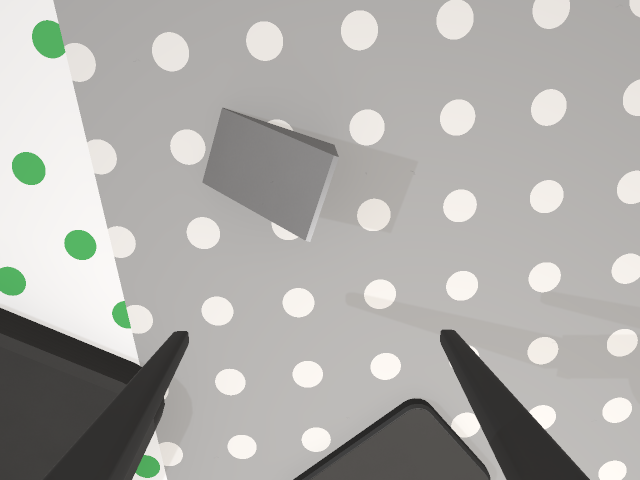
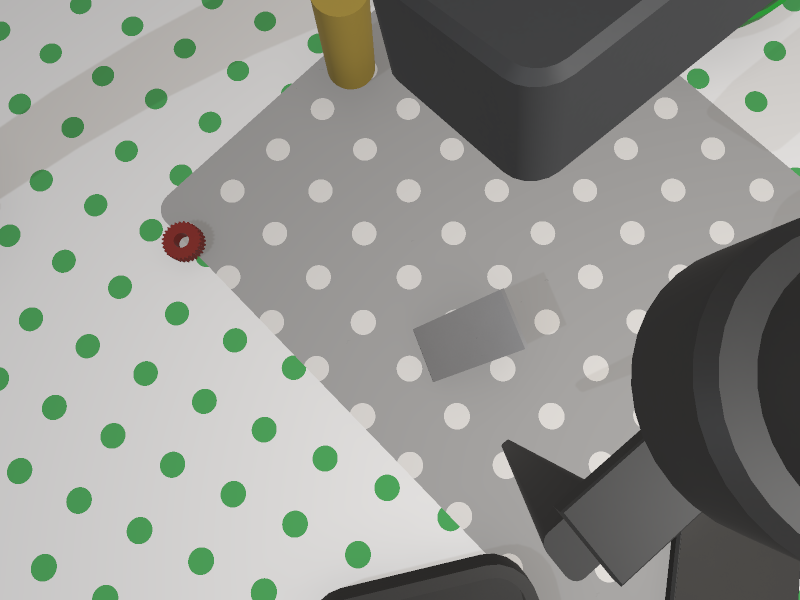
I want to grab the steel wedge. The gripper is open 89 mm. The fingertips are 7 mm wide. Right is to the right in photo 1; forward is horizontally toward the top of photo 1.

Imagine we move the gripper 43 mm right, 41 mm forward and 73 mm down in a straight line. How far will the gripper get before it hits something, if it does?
About 64 mm
